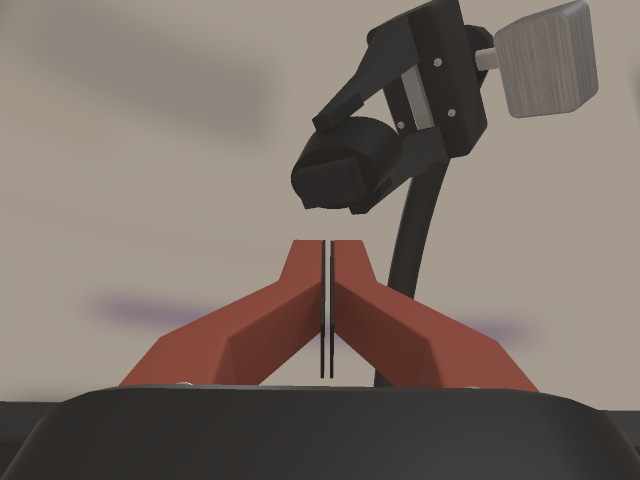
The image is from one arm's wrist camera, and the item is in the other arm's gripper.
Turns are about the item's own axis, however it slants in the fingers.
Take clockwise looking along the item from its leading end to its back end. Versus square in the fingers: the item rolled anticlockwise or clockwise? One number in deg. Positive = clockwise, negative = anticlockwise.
3
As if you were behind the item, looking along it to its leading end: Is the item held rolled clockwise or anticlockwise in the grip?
Anticlockwise
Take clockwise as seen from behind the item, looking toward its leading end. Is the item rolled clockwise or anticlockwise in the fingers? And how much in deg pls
3 degrees anticlockwise
